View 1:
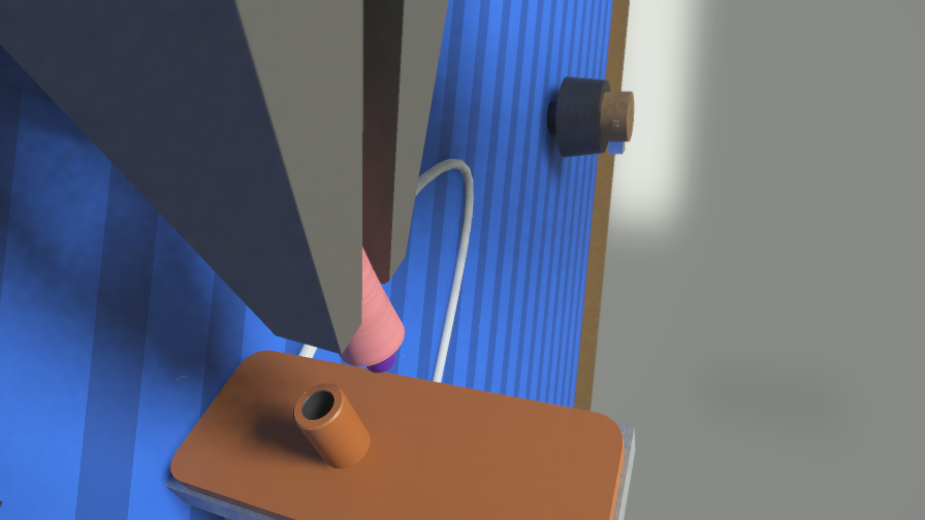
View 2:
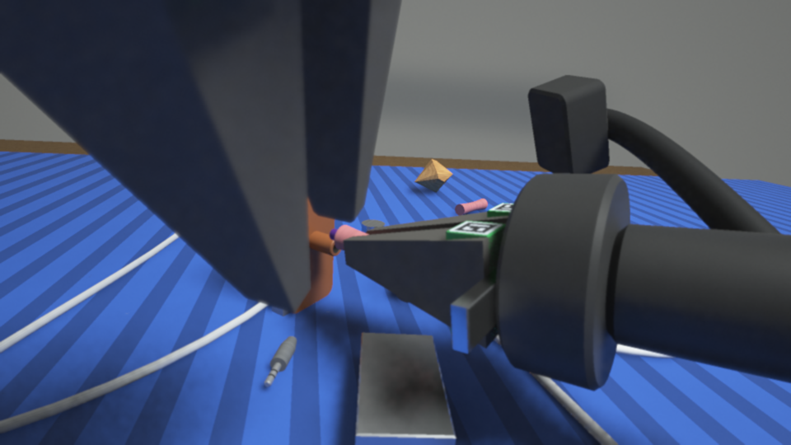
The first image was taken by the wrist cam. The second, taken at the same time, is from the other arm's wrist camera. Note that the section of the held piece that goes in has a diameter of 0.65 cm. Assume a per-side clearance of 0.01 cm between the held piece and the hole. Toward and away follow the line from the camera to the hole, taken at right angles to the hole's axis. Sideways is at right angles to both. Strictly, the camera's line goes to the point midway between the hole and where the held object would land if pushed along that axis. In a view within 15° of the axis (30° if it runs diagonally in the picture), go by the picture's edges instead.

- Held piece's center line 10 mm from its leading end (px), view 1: (366, 329)
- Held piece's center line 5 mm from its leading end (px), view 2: (340, 236)

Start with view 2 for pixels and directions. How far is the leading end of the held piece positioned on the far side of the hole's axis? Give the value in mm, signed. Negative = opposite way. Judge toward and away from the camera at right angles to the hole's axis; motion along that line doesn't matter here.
-14.6

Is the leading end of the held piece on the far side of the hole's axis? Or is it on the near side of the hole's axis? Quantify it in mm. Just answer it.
Near side, 14.6 mm
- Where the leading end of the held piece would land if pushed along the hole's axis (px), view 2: (326, 231)
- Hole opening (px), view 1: (317, 404)

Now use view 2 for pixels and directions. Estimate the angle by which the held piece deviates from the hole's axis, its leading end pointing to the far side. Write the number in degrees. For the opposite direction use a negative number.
2

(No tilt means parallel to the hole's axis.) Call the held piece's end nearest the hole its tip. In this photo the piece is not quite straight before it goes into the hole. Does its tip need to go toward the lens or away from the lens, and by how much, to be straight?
Toward the lens, 2°
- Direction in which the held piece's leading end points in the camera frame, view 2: [-0.83, -0.23, 0.51]
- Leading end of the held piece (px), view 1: (381, 361)
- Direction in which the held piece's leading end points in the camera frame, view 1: [0.20, 0.74, 0.64]
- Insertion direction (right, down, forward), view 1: [0.22, 0.72, 0.66]
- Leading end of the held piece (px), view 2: (333, 234)
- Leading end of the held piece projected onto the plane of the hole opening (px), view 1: (388, 375)
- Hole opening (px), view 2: (336, 247)

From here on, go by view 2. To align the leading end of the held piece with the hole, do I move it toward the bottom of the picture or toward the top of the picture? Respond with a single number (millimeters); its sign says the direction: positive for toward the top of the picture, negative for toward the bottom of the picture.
-6.5

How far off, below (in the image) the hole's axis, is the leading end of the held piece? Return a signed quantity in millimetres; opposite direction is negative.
-6.5
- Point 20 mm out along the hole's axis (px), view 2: (364, 256)
